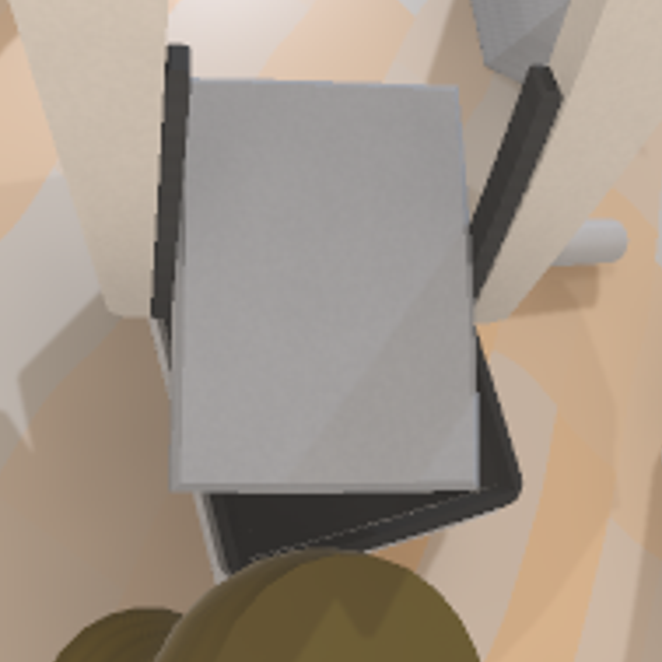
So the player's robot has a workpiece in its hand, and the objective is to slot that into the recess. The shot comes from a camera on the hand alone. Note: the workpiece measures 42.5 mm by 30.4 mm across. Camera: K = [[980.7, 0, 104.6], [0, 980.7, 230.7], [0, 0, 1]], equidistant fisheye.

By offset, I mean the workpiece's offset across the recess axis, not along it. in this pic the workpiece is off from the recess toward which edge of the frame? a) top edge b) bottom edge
a
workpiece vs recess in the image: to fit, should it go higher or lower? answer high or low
low
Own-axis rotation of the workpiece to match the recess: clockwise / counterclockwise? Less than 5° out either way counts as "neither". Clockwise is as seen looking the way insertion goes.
Counterclockwise
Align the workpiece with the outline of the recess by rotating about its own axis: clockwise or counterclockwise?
Counterclockwise
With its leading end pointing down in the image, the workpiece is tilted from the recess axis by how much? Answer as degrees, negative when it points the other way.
-4
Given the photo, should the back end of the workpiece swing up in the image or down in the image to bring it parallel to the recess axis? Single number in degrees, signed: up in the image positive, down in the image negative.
4
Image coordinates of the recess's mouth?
(332, 350)
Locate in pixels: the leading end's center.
(288, 328)
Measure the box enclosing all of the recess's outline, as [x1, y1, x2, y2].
[160, 161, 503, 559]
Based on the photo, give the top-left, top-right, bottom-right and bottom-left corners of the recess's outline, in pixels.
(160, 218), (398, 161), (503, 483), (250, 559)
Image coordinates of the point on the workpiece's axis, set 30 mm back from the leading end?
(327, 278)
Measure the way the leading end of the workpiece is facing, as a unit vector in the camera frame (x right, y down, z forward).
[0.05, 0.26, 0.96]
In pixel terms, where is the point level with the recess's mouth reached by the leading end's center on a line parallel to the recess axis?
(286, 332)
